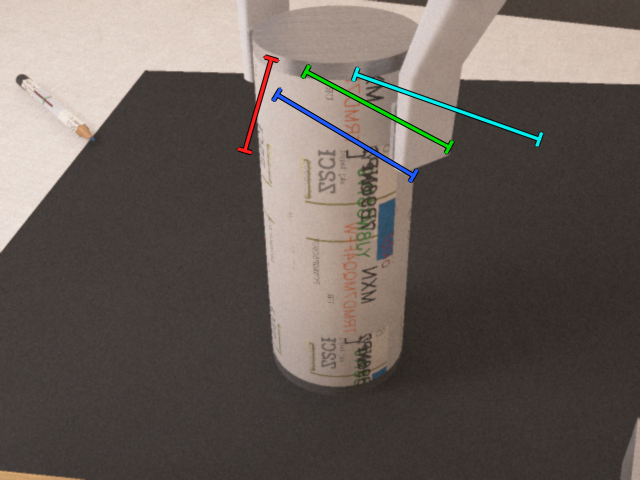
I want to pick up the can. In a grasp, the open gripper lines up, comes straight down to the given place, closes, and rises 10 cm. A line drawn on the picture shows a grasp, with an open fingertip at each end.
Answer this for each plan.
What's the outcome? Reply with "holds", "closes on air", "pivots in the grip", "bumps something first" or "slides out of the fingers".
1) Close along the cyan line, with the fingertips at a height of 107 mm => bumps something first
